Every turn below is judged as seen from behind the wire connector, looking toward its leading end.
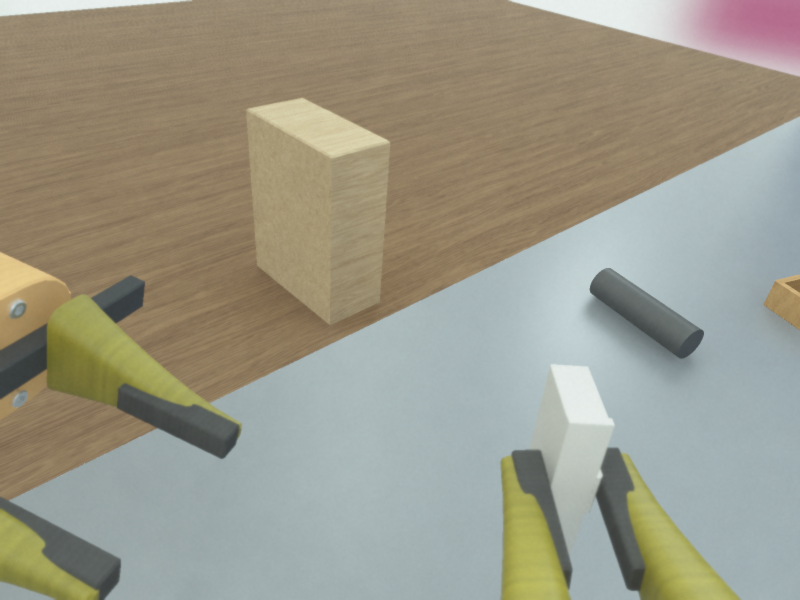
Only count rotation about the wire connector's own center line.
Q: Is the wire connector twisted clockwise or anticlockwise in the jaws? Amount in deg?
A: 6.4° clockwise

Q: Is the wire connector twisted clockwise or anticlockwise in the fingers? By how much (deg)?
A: 6.4° clockwise
